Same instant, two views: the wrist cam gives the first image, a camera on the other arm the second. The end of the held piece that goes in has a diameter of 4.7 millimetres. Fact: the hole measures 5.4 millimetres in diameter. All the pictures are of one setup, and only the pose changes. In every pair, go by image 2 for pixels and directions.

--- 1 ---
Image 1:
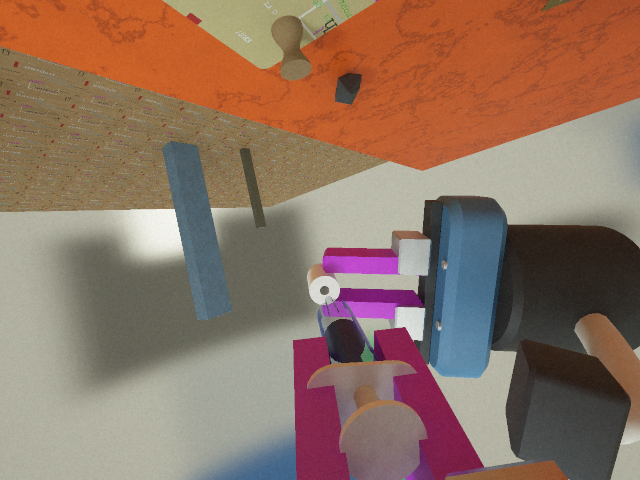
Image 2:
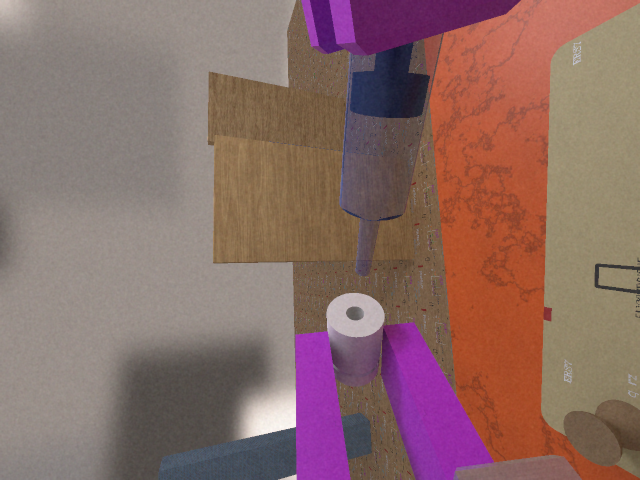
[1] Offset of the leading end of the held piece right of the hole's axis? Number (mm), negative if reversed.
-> 2
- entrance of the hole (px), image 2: [355, 313]
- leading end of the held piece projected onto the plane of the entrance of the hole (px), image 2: [360, 313]
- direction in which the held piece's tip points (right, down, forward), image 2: [-0.03, 0.83, 0.56]

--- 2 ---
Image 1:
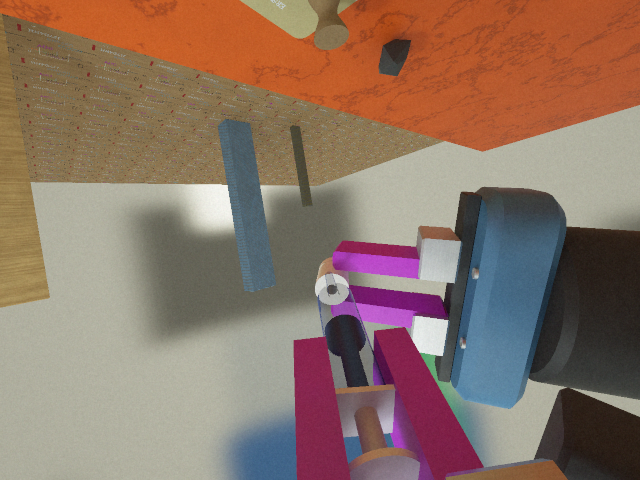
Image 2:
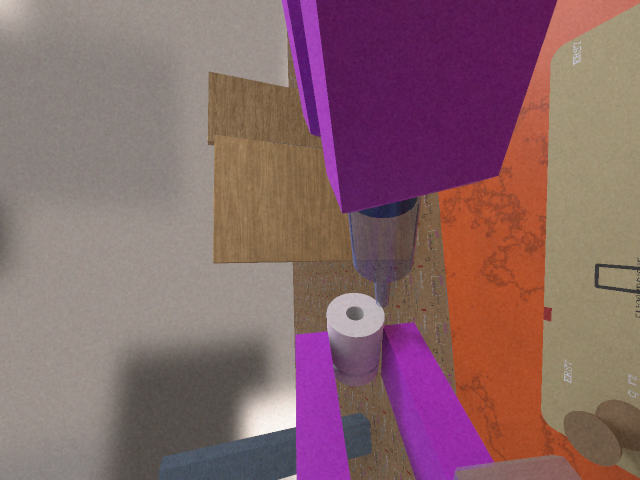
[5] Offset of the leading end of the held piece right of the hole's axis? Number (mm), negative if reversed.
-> 8
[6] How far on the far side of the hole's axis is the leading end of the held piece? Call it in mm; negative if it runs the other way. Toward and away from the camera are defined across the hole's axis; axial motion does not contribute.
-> 4
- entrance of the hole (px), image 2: [355, 313]
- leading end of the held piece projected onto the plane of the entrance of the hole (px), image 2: [381, 305]
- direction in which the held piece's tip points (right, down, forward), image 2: [0.15, 0.70, 0.70]

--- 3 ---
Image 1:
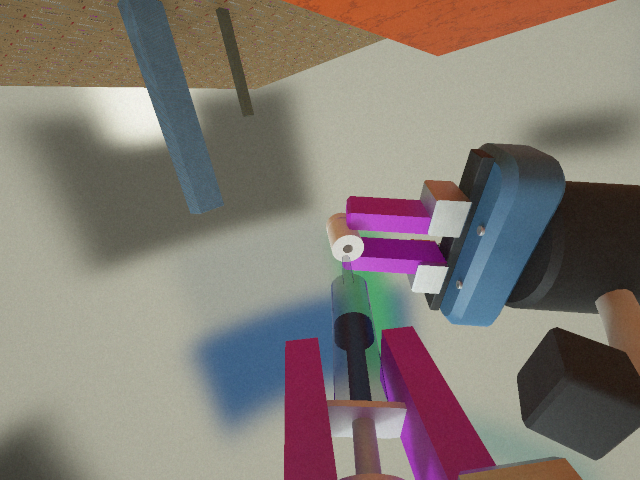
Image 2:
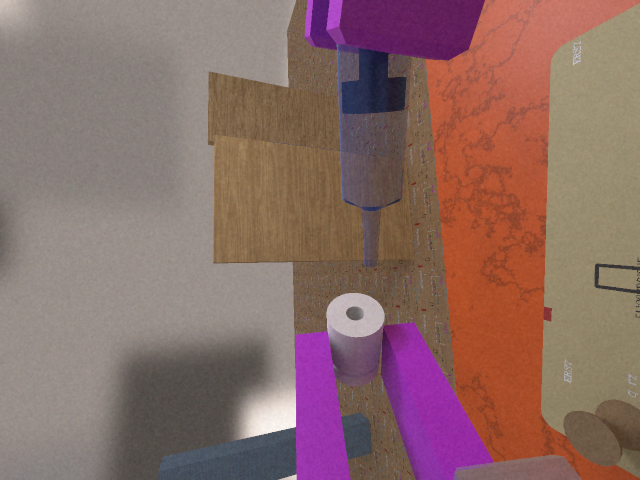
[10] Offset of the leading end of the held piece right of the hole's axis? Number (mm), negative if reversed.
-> 4
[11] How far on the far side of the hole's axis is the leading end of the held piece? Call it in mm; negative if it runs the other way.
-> 5
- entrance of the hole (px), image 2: [355, 313]
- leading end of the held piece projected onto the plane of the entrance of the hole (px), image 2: [368, 300]
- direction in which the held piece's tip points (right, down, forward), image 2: [0.07, 0.89, 0.45]

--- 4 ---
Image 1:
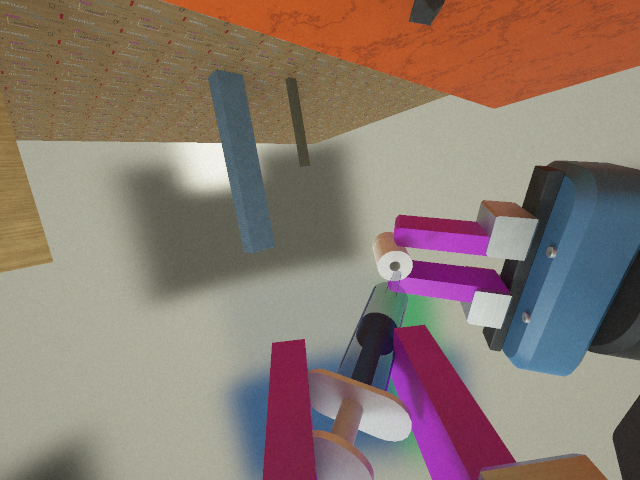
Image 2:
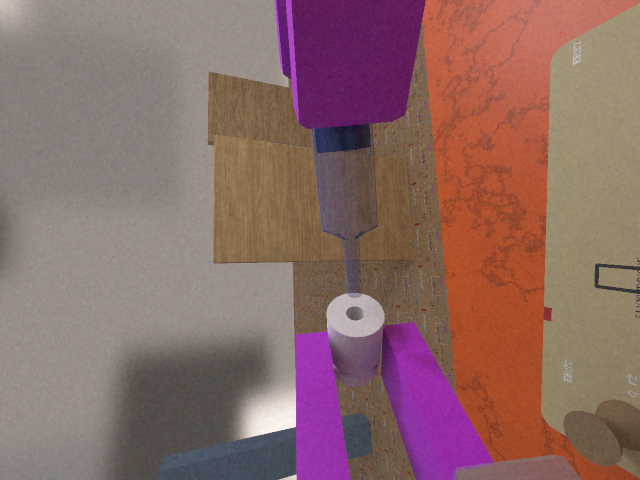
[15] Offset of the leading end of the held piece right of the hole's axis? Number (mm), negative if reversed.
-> 0
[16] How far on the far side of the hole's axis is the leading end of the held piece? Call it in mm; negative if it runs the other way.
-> 0
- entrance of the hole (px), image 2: [355, 313]
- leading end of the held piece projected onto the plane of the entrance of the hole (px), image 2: [354, 312]
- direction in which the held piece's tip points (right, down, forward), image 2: [0.10, 0.96, 0.25]

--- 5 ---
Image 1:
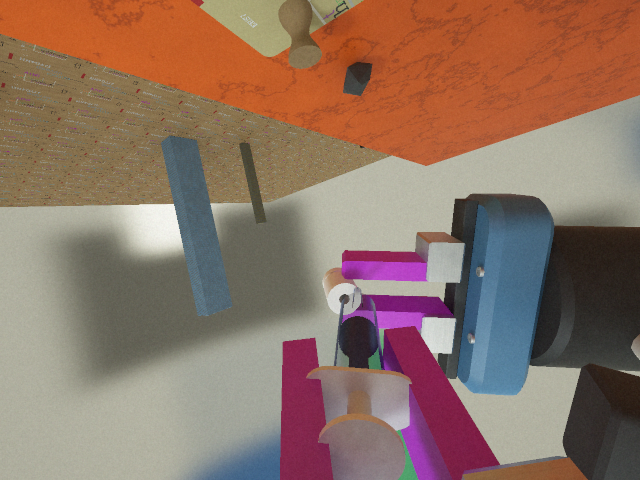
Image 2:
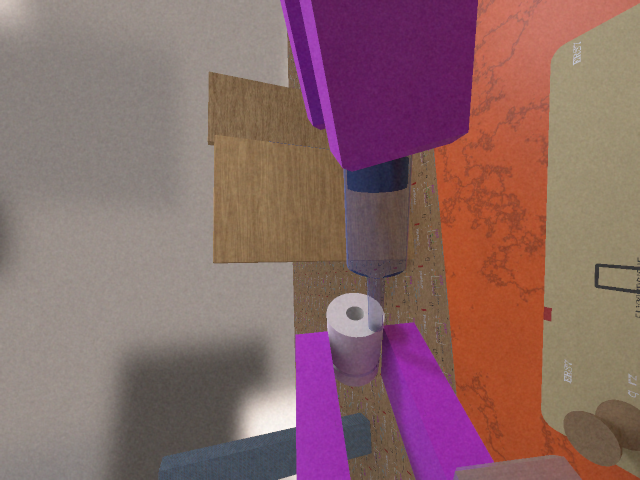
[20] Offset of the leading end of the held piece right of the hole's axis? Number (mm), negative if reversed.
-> 6
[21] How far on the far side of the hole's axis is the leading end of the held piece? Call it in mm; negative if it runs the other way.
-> -5
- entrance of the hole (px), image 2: [355, 313]
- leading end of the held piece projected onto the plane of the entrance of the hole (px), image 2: [375, 328]
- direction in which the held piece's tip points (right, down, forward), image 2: [0.06, 0.93, 0.37]

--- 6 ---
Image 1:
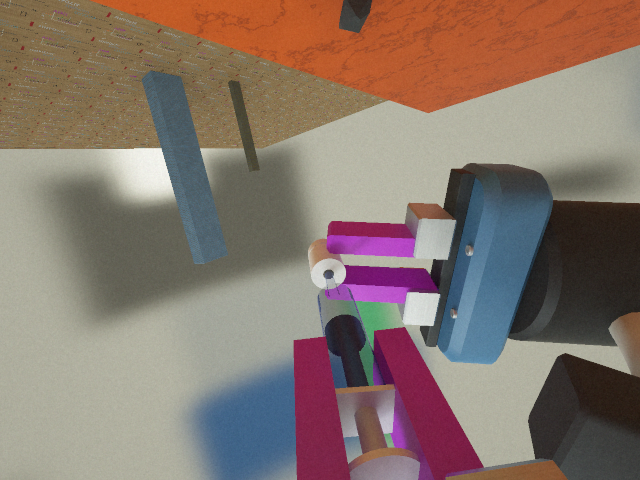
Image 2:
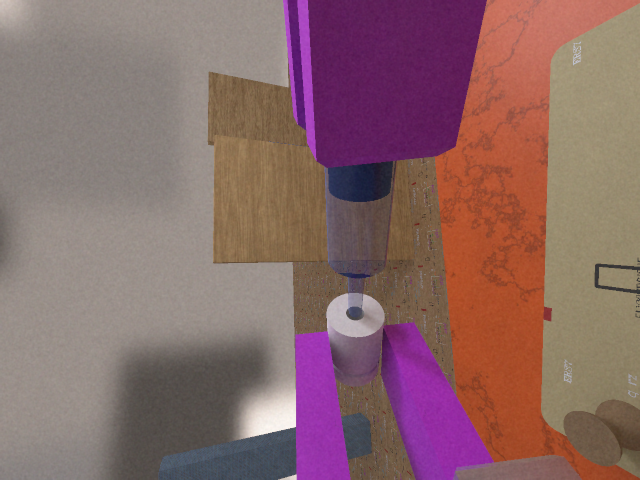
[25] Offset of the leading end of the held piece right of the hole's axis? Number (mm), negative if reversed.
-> 0
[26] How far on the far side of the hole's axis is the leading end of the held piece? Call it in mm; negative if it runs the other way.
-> 0
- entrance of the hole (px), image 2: [355, 313]
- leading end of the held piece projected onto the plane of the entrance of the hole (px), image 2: [355, 313]
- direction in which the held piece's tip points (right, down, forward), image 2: [0.05, 0.83, 0.56]
